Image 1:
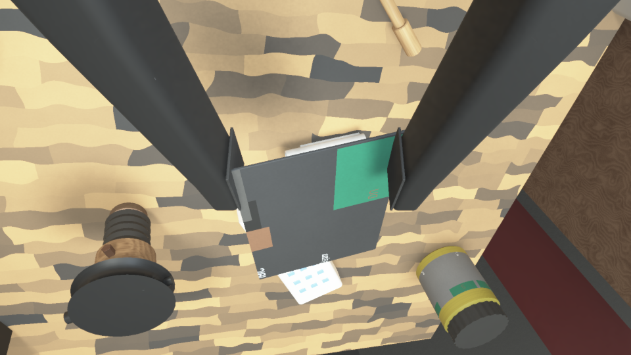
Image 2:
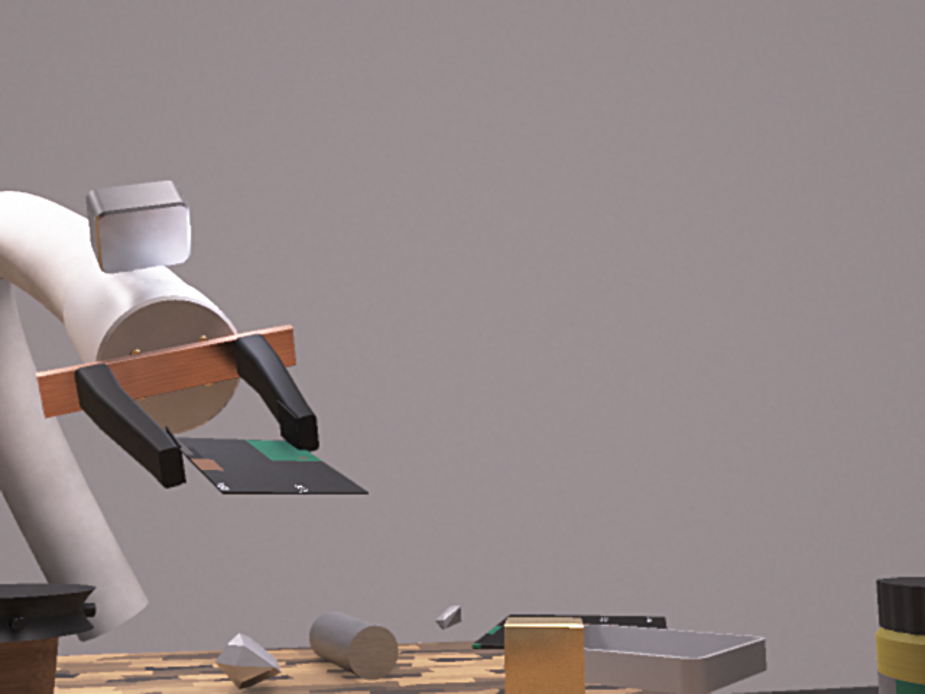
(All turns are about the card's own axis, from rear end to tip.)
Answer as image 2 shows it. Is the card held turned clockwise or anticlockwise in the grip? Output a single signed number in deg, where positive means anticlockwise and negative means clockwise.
-15.6
